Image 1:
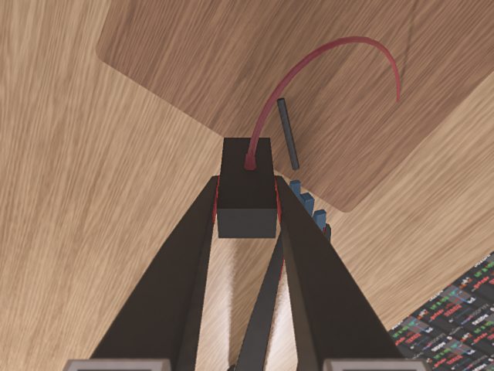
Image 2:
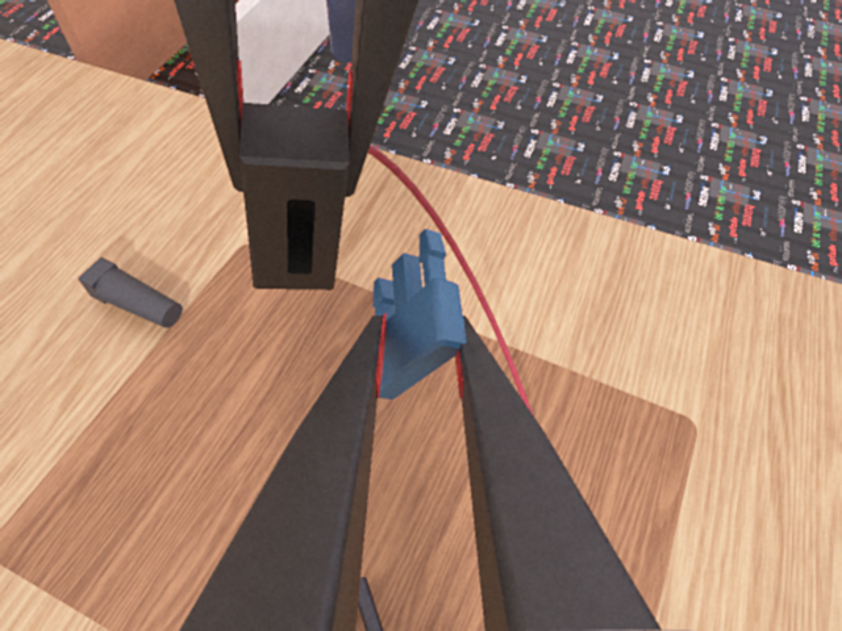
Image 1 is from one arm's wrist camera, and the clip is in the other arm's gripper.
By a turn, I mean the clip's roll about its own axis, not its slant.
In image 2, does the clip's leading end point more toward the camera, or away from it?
Away
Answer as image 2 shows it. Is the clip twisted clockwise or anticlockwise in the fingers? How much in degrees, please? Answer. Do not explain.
31° clockwise
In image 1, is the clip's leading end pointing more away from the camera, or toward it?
Toward
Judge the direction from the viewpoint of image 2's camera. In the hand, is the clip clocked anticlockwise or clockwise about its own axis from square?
Clockwise
